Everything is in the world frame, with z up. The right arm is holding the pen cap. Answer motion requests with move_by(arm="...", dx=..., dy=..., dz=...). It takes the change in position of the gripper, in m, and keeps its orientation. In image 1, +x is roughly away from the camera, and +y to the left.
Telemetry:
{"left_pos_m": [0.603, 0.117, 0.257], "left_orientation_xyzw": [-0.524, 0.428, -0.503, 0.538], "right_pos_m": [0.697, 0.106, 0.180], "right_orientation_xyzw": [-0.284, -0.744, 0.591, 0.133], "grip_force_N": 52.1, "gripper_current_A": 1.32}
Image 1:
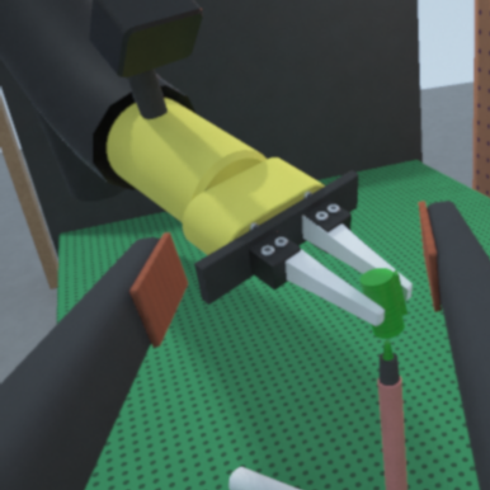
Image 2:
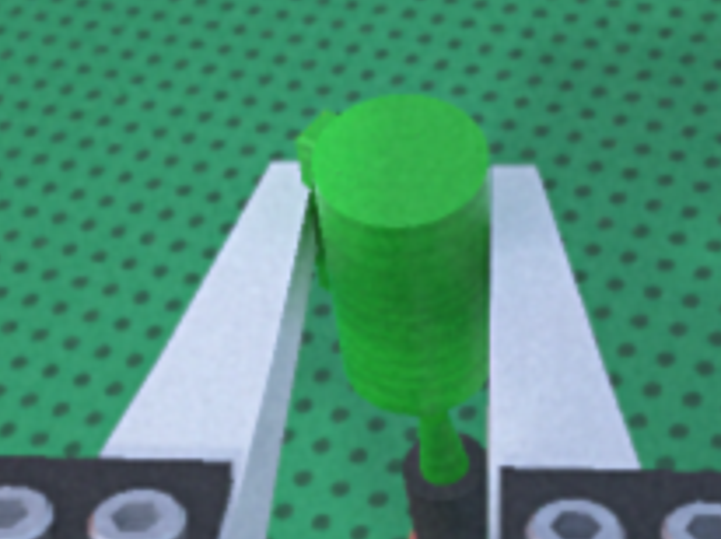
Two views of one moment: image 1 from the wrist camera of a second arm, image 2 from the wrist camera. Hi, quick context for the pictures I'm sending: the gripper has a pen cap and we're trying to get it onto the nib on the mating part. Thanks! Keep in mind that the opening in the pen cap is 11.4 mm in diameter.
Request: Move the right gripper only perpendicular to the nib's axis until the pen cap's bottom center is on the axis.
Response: move_by(arm="right", dx=0.001, dy=0.001, dz=0.000)
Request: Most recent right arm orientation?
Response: [-0.284, -0.744, 0.591, 0.133]
